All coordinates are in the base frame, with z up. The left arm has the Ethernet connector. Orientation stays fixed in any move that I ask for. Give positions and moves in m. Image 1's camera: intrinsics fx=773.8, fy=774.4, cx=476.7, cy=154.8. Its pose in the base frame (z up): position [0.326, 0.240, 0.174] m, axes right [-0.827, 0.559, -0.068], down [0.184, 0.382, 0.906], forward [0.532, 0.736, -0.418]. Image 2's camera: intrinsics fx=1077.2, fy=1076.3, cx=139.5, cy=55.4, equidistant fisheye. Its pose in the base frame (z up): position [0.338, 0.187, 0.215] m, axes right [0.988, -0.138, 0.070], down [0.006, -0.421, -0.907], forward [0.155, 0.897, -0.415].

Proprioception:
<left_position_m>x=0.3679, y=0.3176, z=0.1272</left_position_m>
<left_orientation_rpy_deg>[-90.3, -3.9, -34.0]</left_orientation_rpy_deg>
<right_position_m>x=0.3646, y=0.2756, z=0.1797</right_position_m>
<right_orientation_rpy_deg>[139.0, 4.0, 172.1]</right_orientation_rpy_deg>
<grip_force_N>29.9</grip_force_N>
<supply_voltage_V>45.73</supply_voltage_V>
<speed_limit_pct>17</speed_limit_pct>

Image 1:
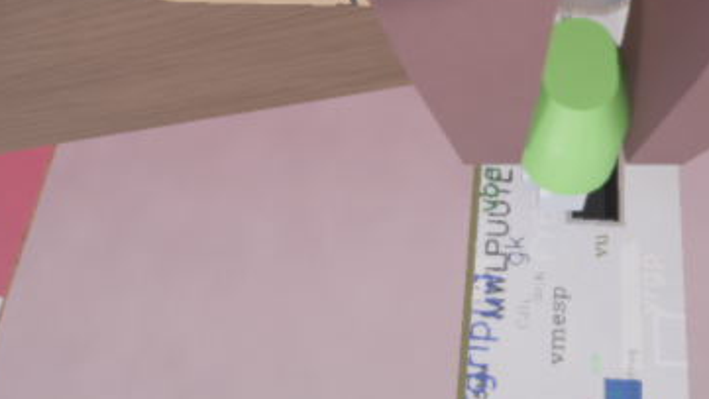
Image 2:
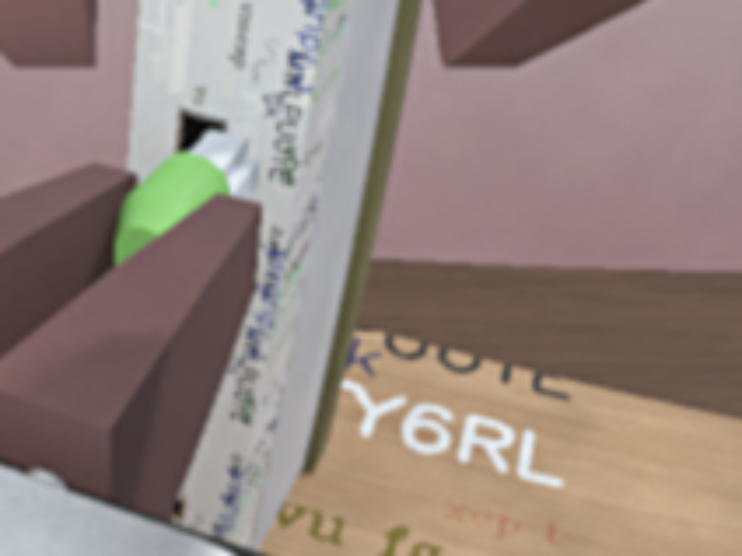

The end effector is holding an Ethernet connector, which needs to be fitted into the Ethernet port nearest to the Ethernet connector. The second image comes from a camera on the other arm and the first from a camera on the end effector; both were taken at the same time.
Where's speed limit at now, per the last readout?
17%
